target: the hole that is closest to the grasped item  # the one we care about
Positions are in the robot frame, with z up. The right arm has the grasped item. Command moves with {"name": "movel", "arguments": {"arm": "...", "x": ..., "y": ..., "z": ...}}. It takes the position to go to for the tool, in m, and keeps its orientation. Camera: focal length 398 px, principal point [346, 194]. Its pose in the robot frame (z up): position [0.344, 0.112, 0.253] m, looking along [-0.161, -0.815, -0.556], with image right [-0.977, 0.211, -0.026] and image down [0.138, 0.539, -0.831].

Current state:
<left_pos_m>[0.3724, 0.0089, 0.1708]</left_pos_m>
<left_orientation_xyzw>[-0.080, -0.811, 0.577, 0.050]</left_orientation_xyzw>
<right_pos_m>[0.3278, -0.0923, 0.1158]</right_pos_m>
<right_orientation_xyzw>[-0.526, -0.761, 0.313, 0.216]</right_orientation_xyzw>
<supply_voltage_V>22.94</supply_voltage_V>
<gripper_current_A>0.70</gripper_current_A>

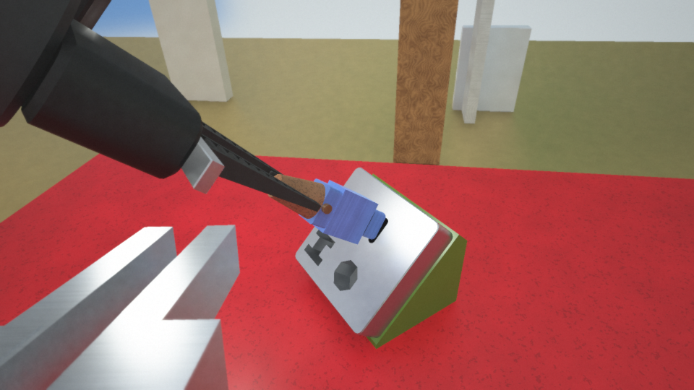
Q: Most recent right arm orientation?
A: [-0.526, -0.761, 0.313, 0.216]
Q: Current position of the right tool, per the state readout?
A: [0.3278, -0.0923, 0.1158]
